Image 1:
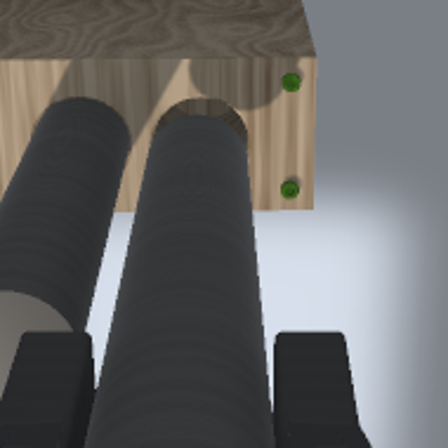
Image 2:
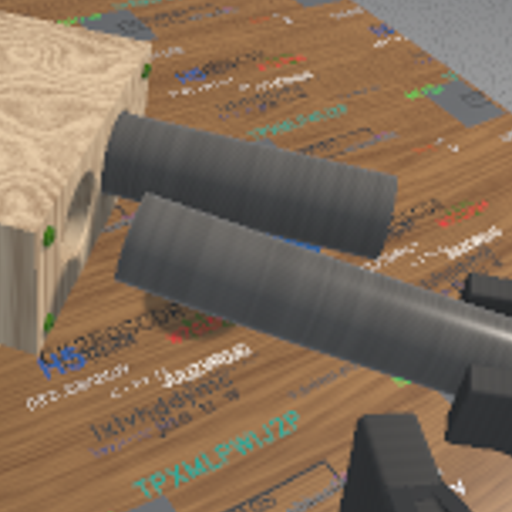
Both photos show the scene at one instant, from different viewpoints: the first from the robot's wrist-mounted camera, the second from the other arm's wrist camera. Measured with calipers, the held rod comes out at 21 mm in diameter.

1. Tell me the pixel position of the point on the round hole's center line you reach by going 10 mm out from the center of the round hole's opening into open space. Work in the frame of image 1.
[199, 163]

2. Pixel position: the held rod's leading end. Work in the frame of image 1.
[197, 163]

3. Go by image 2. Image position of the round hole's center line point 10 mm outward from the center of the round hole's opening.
[120, 229]

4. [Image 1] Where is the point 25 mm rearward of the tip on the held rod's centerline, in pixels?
[194, 213]

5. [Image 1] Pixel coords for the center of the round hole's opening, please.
[201, 142]

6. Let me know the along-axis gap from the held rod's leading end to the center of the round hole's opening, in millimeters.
12.5

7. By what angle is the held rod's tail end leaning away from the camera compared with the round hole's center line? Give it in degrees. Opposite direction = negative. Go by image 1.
-7

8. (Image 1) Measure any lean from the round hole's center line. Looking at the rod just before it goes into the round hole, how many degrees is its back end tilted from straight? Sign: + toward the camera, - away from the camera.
+7°

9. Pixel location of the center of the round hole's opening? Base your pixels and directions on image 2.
[78, 218]

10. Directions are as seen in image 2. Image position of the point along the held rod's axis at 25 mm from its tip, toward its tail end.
[236, 274]

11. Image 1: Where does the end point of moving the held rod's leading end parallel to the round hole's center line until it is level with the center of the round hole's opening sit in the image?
[199, 136]

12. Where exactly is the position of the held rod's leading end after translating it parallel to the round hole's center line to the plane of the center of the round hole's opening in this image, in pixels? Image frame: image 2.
[79, 222]

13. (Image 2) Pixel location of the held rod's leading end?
[131, 236]
